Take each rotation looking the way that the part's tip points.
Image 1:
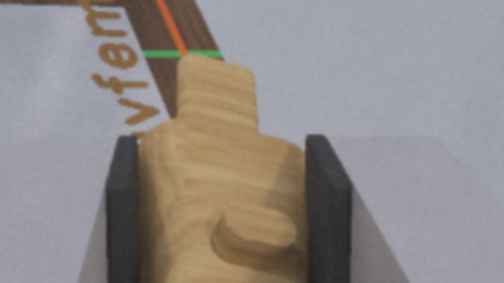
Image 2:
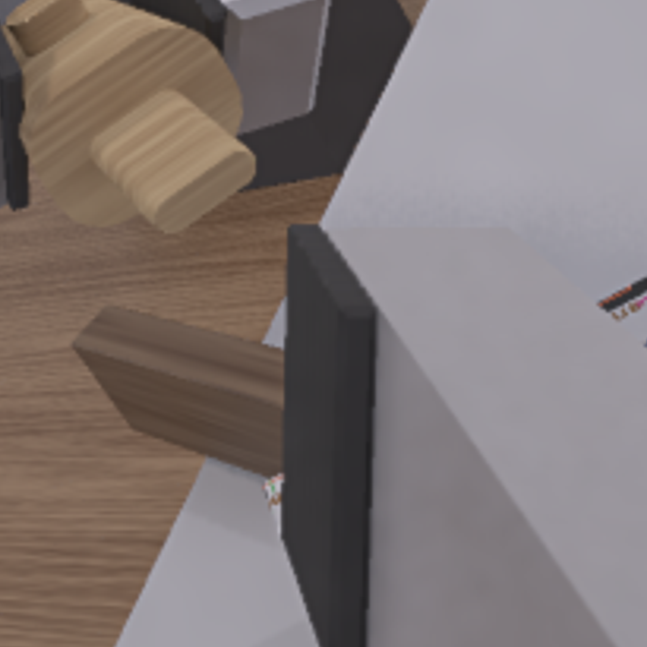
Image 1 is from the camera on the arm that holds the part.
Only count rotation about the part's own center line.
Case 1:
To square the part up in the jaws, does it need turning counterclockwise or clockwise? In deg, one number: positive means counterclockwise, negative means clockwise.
20
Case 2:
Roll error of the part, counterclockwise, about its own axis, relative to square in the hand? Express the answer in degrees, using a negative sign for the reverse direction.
-20
